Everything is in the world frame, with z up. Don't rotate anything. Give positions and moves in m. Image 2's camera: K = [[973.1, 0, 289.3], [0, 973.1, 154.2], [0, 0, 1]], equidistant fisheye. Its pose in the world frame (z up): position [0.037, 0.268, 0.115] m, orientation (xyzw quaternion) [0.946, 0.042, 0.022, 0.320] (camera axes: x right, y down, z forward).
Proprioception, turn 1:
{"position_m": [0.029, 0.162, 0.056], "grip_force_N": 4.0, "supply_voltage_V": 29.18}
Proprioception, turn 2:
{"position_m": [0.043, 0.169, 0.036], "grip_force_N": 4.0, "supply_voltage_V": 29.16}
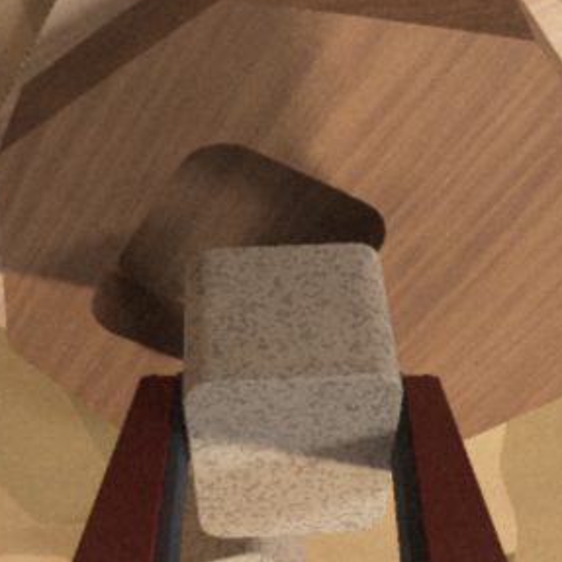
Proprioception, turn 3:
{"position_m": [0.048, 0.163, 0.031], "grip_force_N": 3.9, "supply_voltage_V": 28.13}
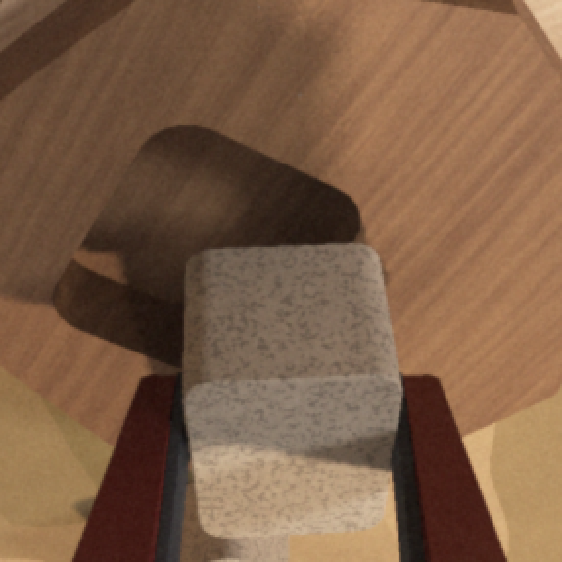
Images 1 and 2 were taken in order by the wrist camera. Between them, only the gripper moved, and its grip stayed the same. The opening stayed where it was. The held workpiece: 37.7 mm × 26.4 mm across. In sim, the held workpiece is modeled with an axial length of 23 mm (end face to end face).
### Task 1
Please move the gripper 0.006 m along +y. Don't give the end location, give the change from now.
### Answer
[0.000, 0.006, 0.000]
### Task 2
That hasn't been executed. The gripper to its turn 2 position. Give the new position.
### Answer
[0.043, 0.169, 0.036]
